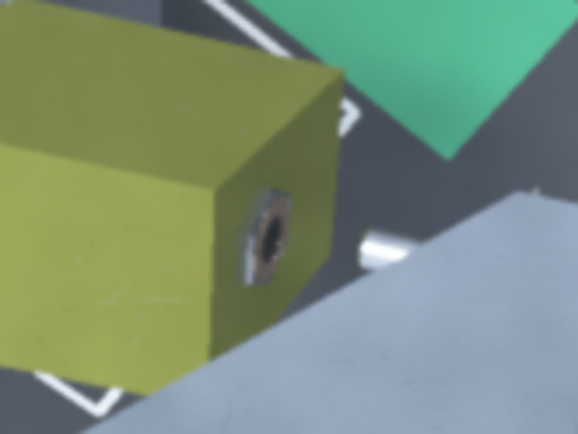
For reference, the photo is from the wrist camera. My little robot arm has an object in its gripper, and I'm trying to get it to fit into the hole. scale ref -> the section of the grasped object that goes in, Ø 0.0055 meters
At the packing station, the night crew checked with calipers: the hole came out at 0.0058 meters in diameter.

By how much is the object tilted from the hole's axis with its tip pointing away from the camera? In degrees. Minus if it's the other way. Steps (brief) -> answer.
If it were straight, the object would be seen about 75° from end-on
It's seen about 73° from end-on
Its back end leans 75 - 73 = 2° nearer to the camera, so its tip points further from the camera
Final answer: 2
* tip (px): (364, 244)
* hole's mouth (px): (271, 239)
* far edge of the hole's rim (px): (279, 240)
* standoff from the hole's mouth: 9.6 mm
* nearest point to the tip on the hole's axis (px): (355, 257)
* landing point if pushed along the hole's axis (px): (282, 227)
